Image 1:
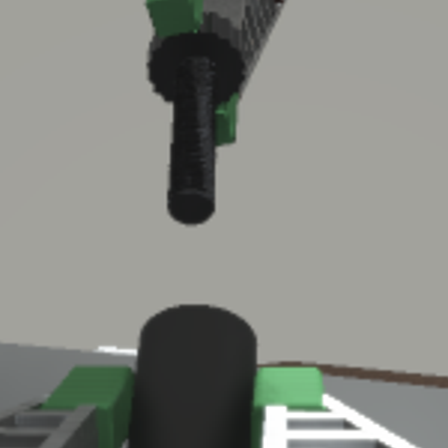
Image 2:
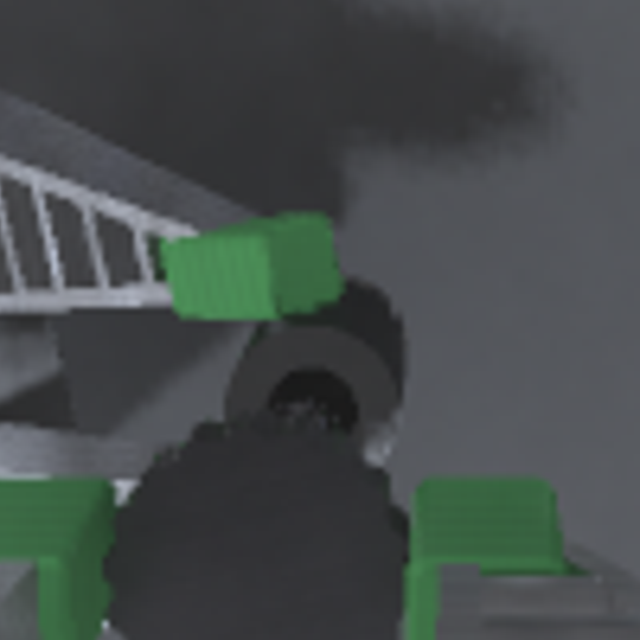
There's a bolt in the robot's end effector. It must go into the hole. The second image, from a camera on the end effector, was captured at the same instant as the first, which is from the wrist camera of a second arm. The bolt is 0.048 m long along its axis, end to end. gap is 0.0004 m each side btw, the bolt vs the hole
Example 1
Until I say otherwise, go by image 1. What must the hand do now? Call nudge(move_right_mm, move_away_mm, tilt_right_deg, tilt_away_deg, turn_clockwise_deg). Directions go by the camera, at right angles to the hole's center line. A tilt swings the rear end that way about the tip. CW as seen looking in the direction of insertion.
nudge(2.9, -2.2, 2, -1, 0)
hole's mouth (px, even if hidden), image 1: [198, 343]
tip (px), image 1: [191, 209]
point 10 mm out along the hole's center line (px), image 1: [202, 291]
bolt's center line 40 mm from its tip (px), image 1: [196, 72]
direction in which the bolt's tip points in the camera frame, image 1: [0.03, 0.82, -0.57]
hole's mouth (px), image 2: [311, 412]
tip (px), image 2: [301, 446]
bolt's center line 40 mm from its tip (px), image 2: [265, 554]
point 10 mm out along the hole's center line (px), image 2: [304, 434]
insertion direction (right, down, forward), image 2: [0.03, -0.33, 0.94]
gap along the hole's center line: 0.0301 m
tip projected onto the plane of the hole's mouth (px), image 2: [323, 376]
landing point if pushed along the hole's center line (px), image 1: [177, 351]
